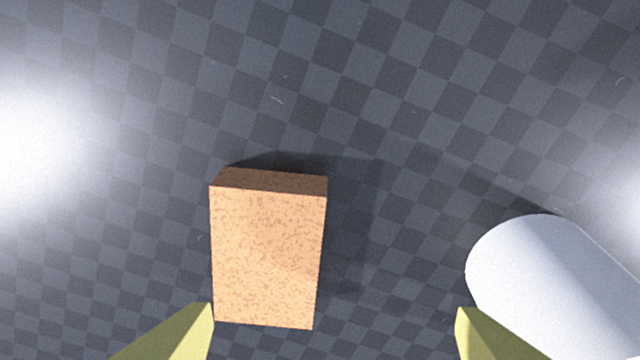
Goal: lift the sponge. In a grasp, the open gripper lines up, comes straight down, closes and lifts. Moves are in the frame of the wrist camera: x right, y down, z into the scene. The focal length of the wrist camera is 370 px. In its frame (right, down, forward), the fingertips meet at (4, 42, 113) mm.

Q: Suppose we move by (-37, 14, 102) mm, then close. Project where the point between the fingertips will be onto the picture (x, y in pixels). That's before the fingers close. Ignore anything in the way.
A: (263, 274)

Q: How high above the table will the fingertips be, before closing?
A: 38 mm

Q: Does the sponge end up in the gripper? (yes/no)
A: no
